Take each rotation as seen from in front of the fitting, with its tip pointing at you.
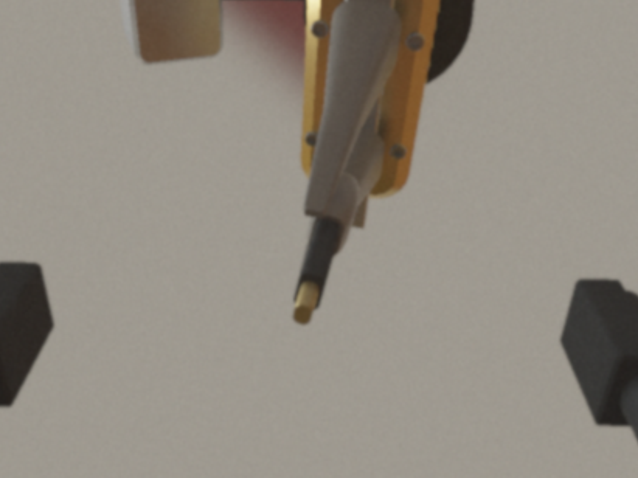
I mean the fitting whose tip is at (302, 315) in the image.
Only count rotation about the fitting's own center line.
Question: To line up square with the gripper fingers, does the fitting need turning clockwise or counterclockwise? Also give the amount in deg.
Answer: Counterclockwise, 8 degrees
